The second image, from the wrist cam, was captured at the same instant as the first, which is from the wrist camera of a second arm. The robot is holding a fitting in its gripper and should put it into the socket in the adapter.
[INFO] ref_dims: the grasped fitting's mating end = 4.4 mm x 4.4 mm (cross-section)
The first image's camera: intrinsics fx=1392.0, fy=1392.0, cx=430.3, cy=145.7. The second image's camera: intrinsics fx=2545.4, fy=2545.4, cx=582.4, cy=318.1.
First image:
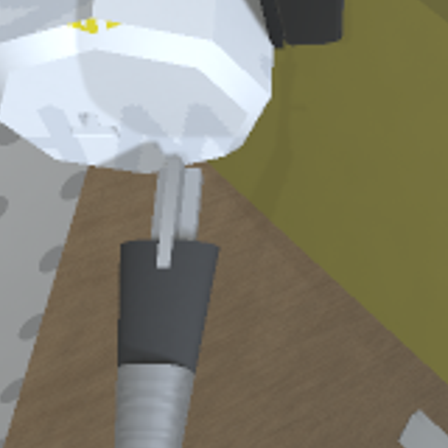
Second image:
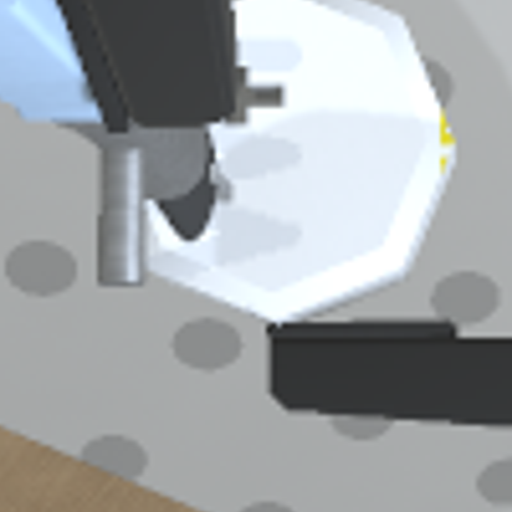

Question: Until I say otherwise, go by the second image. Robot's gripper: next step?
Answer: Swing the fitting's back end 3 degrees to the right and 2 degrees toward the bottom of the picture, pivoting on its tip. Shift the fitting 3.4 mm to the right and 8.7 mm toward the top of the picture. Then slide it straight in.
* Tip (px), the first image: [178, 165]
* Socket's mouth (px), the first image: [90, 125]
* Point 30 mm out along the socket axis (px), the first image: [59, 407]
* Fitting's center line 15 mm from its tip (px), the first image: [163, 303]
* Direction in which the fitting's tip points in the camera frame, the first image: [0.02, -0.90, 0.43]
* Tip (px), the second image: [207, 195]
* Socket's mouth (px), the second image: [253, 95]
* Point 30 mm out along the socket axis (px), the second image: [218, 33]
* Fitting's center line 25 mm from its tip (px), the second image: [154, 143]
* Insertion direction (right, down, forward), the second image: [-0.05, 0.06, 1.00]
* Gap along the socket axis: 3.1 mm
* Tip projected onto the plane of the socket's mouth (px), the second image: [210, 199]
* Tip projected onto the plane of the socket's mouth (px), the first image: [180, 139]

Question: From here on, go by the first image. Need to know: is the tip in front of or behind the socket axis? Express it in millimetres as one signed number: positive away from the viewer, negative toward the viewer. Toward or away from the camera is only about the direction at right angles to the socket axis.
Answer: +1.3
